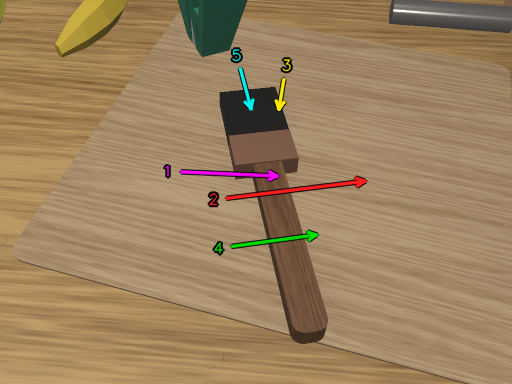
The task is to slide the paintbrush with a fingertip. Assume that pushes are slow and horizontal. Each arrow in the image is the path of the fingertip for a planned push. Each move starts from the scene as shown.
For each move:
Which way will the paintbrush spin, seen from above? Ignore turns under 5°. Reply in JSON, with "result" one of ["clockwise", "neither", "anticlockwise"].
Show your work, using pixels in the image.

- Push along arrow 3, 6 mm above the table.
Center of mass: (268, 174)
Path: (283, 79) to (278, 109)
The line of the push goes through the center of mass.
That leaves almost no lever to turn it.
Answer: {"result": "neither"}

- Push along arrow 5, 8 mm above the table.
Center of mass: (268, 174)
Path: (240, 68) to (251, 108)
The line of the push goes through the center of mass.
That leaves almost no lever to turn it.
Answer: {"result": "neither"}
